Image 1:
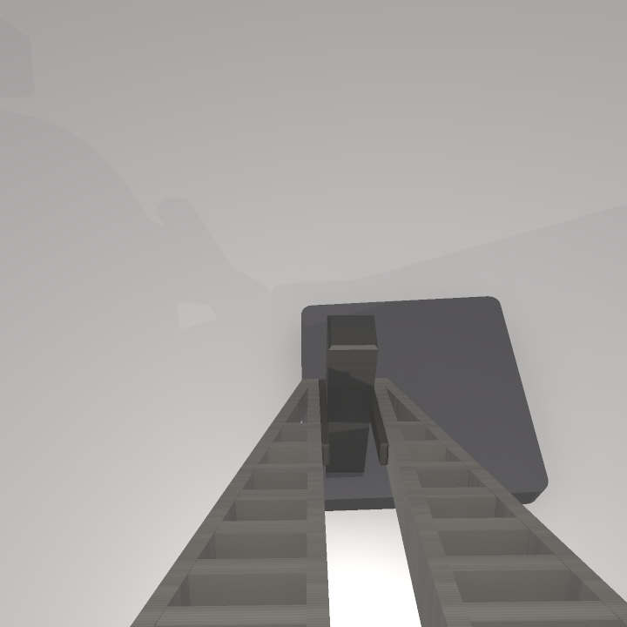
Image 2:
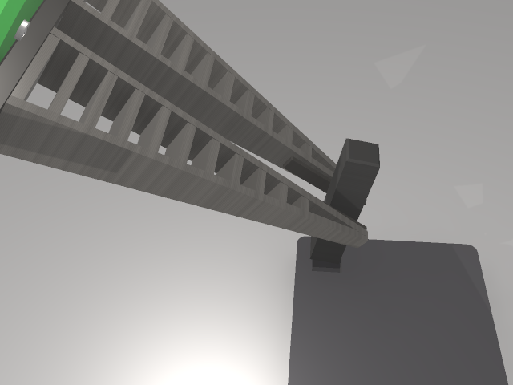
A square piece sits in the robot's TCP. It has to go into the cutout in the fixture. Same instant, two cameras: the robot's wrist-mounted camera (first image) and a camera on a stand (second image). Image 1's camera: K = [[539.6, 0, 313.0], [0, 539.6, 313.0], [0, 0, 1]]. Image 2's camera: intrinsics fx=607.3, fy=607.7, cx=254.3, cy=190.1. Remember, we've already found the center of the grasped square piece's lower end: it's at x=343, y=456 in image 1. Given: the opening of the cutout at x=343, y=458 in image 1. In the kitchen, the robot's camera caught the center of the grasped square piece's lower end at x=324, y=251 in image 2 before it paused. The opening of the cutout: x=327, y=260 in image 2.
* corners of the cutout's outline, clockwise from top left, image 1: x=324, y=441, x=361, y=440, x=363, y=476, x=325, y=478
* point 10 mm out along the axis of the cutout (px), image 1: x=343, y=445
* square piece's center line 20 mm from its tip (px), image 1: x=346, y=413
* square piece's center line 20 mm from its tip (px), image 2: x=338, y=215
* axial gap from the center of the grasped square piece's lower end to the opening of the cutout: 4.9 mm
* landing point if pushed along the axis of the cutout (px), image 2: x=323, y=260
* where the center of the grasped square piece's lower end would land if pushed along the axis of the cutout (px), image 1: x=344, y=463
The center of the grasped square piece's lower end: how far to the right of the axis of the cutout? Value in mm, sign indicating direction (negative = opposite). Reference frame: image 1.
0.0
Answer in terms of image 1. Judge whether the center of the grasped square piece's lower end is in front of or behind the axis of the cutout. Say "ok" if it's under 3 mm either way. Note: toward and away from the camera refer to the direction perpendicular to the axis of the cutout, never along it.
ok
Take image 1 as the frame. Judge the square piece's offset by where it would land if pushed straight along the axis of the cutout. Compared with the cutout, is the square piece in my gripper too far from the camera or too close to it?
It's too close to the camera.
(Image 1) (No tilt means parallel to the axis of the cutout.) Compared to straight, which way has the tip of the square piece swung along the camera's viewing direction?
Toward the camera
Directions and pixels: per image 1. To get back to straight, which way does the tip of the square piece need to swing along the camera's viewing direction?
Away from the camera
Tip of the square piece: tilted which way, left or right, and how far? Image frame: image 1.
3.5° to the left
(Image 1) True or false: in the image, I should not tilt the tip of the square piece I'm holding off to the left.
True
